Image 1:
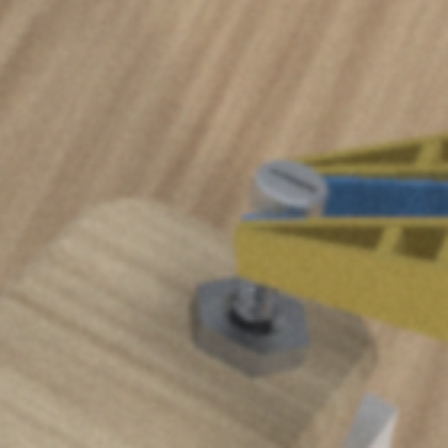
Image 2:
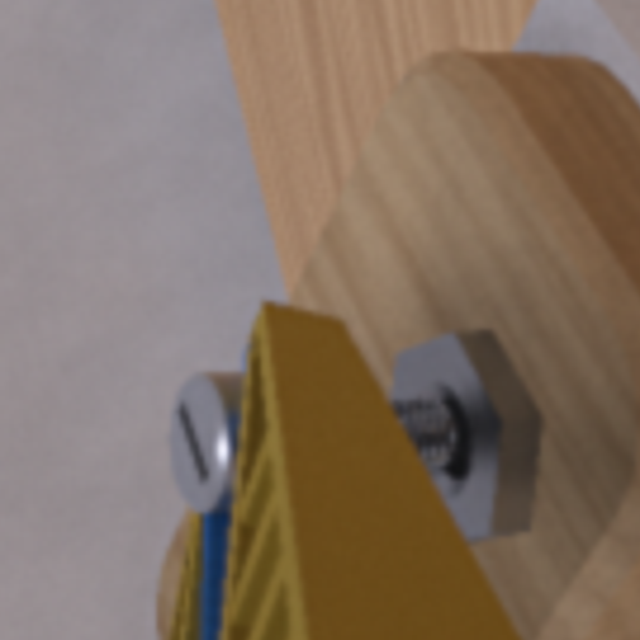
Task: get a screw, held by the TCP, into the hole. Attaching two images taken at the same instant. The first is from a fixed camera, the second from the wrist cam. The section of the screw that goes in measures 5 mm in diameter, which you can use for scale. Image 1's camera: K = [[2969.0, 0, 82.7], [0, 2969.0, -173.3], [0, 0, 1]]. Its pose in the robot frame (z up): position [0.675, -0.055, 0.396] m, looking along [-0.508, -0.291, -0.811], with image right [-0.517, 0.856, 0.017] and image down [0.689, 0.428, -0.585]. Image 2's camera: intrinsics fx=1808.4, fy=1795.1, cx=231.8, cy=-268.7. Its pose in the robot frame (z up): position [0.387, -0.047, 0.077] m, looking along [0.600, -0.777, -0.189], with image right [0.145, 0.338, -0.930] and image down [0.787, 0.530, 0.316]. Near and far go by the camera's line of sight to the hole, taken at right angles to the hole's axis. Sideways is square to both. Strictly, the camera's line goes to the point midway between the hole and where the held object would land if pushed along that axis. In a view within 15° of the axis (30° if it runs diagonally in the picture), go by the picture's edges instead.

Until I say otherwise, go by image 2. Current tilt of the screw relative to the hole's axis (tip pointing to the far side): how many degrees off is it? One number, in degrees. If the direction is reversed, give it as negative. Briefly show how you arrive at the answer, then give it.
If it were straight, the screw would be seen about 56° from end-on
It's seen about 59° from end-on
Its tail end leans 59 - 56 = 3° to the far side, so its tip points to the near side
Answer: -3

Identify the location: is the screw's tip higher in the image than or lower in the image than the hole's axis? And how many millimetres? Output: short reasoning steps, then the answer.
Tip at (437, 431), hole at (440, 439)
Gap along the axis ≈ 0.3 mm
Pushed straight in, it lands at (440, 431)
Its miss has a component of 8.1 px toward the top of the picture
Scale that way ≈ 14.05 px/mm
Offset = 8.1 / 14.05 = 0.6 mm
Answer: 0.6 mm higher

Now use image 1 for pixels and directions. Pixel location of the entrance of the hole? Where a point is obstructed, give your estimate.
(253, 314)

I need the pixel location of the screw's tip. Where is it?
(253, 309)

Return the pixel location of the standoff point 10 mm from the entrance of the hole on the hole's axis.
(276, 253)

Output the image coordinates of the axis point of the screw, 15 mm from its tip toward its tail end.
(282, 215)

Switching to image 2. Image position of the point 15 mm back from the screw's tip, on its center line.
(261, 439)

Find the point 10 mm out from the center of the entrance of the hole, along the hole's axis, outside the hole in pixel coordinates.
(327, 449)

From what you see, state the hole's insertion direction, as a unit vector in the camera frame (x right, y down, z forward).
[0.88, 0.11, 0.46]

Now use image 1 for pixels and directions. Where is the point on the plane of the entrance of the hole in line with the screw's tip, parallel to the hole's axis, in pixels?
(252, 311)
